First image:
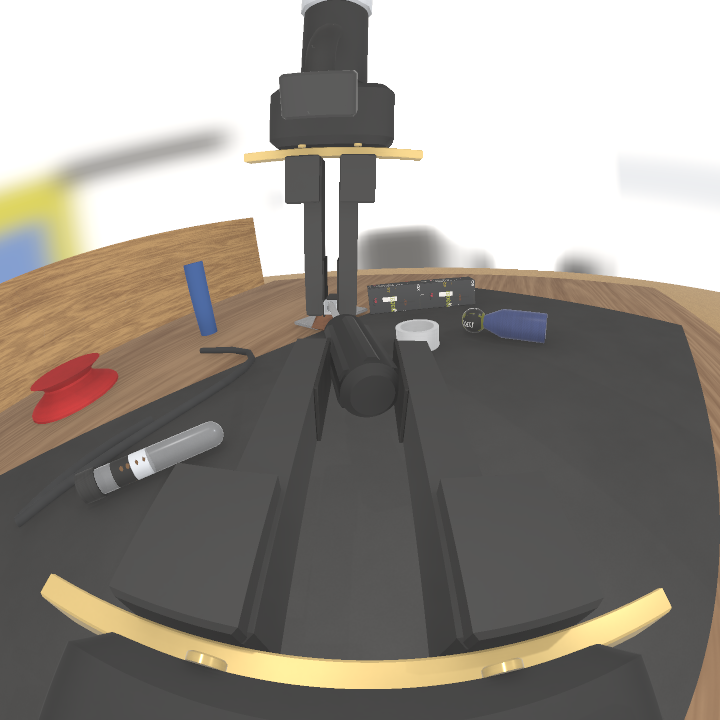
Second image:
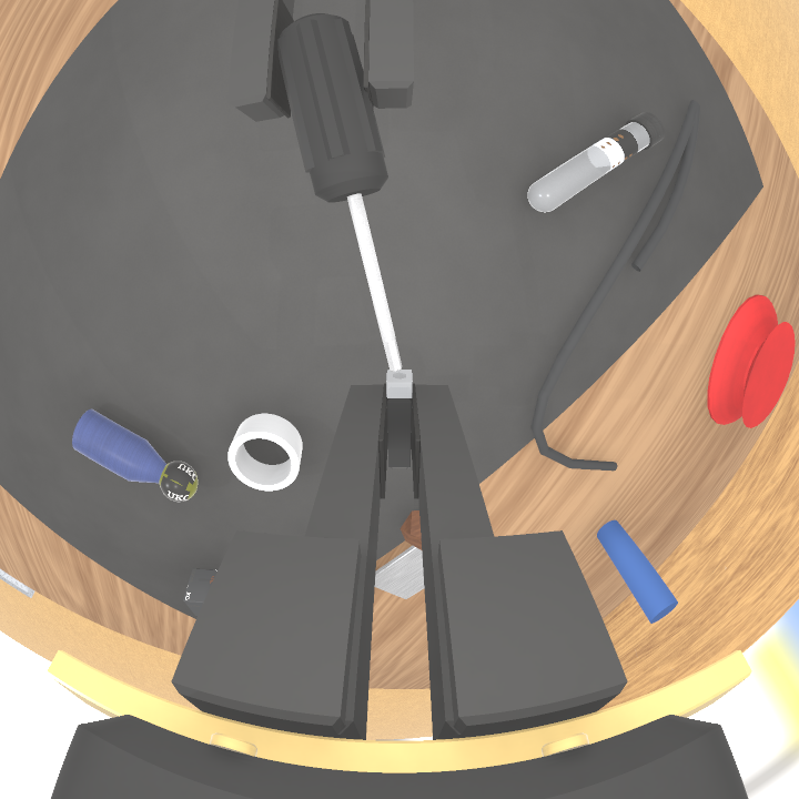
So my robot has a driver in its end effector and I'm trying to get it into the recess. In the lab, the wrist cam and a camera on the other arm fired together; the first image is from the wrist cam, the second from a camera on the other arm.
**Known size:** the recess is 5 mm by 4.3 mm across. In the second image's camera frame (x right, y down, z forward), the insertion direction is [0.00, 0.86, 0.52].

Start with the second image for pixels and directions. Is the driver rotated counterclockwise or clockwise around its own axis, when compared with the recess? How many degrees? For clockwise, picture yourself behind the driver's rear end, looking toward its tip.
Can't tell exactly from this view: somewhere between 33° clockwise and 5° counterclockwise. A closer look or another angle would help.
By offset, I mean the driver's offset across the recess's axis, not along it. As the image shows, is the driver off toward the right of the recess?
No
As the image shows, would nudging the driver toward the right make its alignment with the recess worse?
No
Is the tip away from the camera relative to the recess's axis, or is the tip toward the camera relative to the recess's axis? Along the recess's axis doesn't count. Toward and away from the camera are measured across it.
toward
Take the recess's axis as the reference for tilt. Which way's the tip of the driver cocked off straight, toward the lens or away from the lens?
Toward
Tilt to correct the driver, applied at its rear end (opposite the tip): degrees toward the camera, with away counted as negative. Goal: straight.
5°
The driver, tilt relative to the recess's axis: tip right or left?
right
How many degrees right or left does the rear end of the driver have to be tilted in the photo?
12° right.
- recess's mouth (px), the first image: [329, 307]
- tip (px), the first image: [330, 304]
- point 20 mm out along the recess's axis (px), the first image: [326, 314]
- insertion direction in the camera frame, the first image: [0.01, -0.34, 0.94]
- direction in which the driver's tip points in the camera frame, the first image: [-0.20, -0.41, 0.89]
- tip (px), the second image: [396, 369]
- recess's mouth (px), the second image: [399, 375]
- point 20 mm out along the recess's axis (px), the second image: [399, 317]
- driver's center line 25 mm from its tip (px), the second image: [377, 292]
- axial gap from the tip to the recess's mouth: 3.9 mm
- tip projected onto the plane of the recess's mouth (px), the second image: [396, 380]
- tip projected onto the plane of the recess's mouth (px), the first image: [331, 303]
